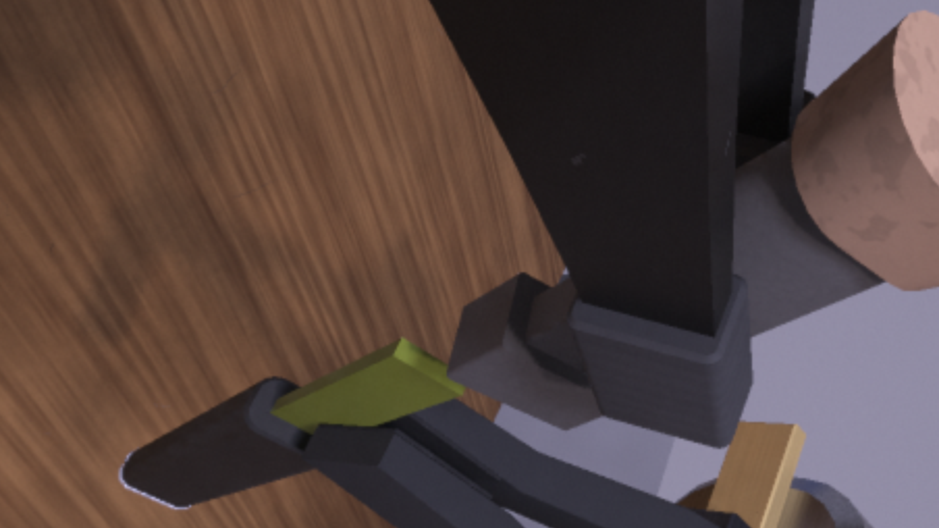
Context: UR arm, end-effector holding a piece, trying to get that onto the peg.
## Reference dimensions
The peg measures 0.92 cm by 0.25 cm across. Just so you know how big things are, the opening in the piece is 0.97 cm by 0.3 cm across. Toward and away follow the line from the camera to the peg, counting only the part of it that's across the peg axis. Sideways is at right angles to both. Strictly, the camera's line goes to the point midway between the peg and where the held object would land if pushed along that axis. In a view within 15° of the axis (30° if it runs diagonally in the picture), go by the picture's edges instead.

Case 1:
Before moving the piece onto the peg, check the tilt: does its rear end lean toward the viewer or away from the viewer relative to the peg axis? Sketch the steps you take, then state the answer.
If it were straight, the piece would be seen about 29° from end-on
It's seen about 37° from end-on
Its rear end leans 37 - 29 = 8° away from the viewer, so its leading end points toward the viewer
Answer: Away
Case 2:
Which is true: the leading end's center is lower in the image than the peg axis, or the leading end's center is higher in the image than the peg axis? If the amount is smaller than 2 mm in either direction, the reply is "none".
Lower
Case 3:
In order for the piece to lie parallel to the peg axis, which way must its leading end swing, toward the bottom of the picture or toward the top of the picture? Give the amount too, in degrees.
Up, 4 degrees
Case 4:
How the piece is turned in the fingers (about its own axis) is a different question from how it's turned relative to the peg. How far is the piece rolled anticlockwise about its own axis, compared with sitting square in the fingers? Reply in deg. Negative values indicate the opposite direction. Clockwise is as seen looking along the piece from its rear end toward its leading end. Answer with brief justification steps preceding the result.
Across its leading end, its midline runs from [453, 340] to [574, 397]
Square in the fingers, that would run from [456, 331] to [572, 405]
So it's rolled about 8° anticlockwise
Answer: +8
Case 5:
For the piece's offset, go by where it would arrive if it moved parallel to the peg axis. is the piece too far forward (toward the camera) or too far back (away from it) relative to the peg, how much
too far back, 3.1 mm
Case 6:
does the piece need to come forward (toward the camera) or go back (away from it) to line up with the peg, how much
forward, 3.1 mm
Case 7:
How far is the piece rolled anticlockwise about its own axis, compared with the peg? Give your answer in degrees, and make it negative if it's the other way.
+8
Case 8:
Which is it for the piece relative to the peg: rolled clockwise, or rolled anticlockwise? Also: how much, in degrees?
Anticlockwise, 8 degrees
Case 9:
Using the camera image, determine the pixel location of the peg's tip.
[432, 367]
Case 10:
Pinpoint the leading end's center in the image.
[516, 370]
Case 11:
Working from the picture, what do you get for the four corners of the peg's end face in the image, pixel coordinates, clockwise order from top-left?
[402, 337], [470, 377], [461, 395], [392, 355]
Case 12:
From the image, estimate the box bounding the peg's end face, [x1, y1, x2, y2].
[392, 337, 470, 395]
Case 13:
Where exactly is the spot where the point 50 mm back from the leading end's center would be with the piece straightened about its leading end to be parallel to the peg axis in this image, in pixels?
[828, 259]
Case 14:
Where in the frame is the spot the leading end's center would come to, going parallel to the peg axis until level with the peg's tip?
[467, 387]
